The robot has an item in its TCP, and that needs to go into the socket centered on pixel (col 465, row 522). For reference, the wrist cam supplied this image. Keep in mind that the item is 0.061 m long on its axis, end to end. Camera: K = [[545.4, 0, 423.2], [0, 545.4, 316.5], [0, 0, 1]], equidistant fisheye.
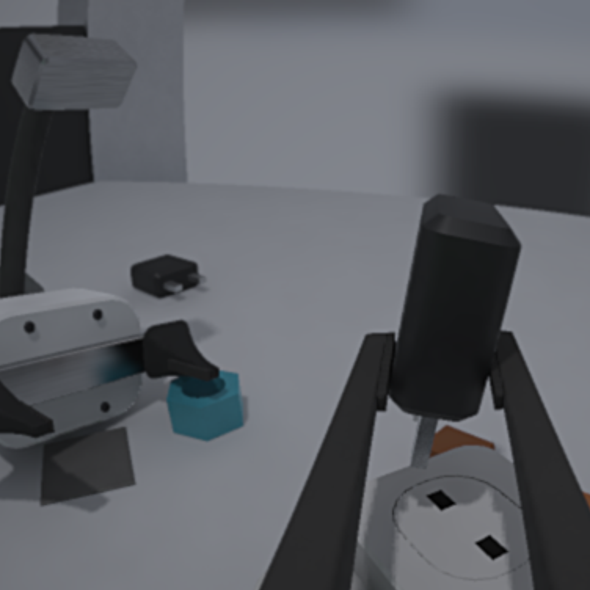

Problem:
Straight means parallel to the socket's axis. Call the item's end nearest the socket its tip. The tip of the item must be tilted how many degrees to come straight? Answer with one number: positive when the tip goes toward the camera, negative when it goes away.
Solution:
-3°
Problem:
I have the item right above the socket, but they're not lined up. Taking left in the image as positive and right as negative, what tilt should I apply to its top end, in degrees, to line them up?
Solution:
9°
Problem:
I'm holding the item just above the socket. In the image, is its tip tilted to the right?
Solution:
No
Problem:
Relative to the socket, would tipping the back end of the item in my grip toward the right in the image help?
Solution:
No
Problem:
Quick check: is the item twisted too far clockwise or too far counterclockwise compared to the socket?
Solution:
clockwise
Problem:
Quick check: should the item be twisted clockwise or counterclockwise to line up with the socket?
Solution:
counterclockwise
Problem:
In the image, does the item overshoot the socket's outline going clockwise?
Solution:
Yes.
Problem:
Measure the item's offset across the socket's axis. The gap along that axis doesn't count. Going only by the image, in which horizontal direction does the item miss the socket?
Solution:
Leftward
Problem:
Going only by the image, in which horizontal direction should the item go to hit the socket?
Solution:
Rightward
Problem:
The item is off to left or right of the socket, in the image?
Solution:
Left
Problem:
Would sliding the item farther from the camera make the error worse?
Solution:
Yes
